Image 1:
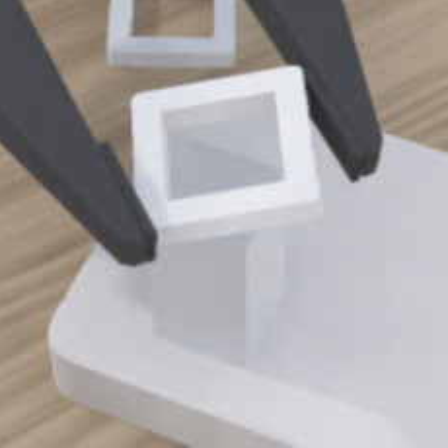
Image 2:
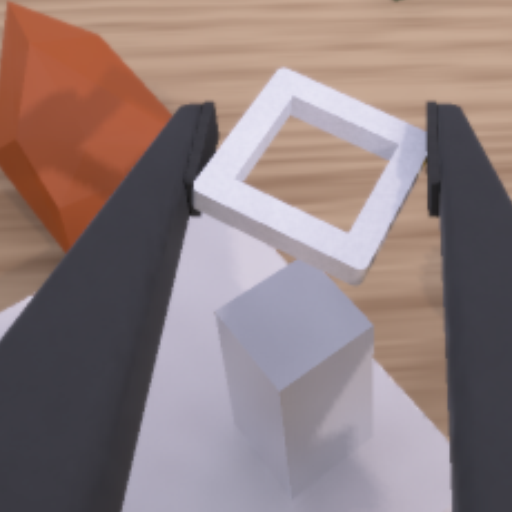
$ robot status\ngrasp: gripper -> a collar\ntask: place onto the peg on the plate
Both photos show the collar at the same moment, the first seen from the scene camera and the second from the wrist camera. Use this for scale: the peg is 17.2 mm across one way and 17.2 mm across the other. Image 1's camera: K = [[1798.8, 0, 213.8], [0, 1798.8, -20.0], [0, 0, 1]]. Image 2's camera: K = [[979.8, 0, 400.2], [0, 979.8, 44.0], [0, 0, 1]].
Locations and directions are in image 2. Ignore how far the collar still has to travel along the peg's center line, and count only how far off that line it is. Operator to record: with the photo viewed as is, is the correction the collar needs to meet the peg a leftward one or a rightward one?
Leftward

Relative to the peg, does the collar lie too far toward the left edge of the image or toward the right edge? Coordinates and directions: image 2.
It lies too far toward the right edge.

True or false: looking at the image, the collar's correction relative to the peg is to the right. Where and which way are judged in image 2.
False

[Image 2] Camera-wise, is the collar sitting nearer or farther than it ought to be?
farther

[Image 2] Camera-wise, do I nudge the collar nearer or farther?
nearer

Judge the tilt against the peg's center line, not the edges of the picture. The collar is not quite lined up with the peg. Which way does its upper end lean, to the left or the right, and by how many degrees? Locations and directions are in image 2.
To the right, 8.5°

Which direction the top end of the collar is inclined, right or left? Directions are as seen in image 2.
It is inclined to the right.

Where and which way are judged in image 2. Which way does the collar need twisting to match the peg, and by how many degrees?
Clockwise, 27.3°

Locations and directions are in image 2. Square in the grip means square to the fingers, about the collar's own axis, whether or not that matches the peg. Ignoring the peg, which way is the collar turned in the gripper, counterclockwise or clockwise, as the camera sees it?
It's turned clockwise in the gripper.

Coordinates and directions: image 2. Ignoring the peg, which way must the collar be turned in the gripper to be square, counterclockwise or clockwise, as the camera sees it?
It must be turned counterclockwise in the gripper.

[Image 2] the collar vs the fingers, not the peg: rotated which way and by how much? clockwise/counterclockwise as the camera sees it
clockwise, 23.2°

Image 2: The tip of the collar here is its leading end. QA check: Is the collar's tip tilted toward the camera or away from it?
The tip is tilted 6.5° away from the camera.
